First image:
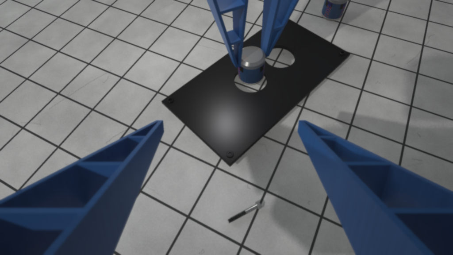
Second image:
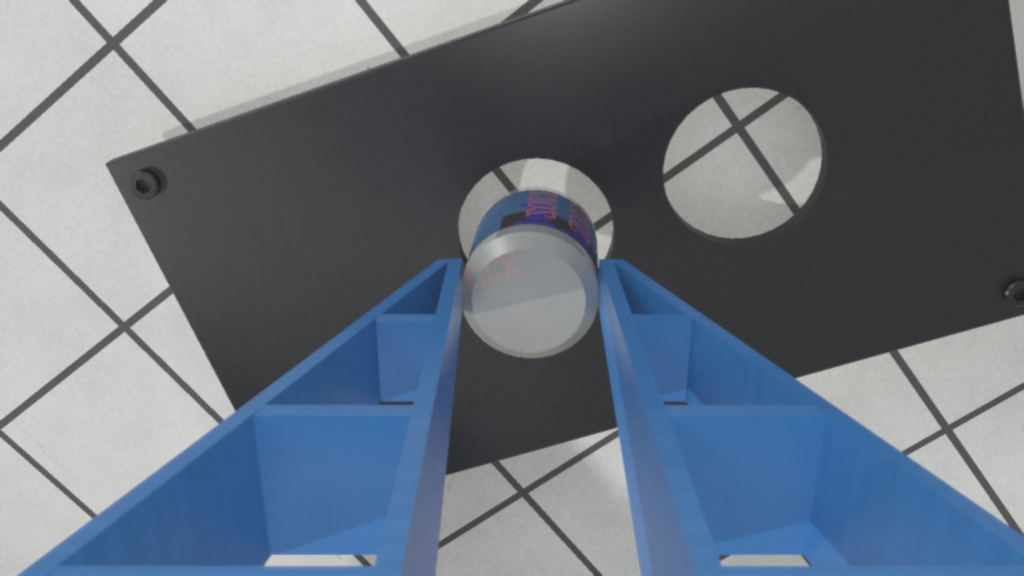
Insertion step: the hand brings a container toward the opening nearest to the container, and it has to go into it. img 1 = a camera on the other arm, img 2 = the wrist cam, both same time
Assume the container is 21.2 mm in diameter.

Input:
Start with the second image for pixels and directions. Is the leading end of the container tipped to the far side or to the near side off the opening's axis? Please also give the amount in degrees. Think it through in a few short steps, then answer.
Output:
Leading end at [536, 240]
20 mm back along its center line: [530, 286]
If it were straight, that would be at [536, 285]
The difference has a component of 1.0 px to the far side
At about 5.88 px/mm, that's 1.0 / 5.88 = 0.2 mm
Its tail end leans asin(0.2 / 20) = 1° that way, so its leading end points to the near side
Final answer: near side, 1°
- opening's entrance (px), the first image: [250, 79]
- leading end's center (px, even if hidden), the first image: [250, 76]
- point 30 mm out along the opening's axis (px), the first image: [252, 52]
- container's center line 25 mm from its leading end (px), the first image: [251, 55]
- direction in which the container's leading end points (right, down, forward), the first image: [0.06, 0.49, 0.87]
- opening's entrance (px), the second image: [535, 234]
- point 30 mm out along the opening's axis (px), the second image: [534, 304]
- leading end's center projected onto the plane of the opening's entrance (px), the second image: [536, 234]
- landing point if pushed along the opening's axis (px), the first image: [250, 79]
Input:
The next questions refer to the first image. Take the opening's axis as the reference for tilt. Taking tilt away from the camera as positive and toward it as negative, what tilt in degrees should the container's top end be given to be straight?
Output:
+2°
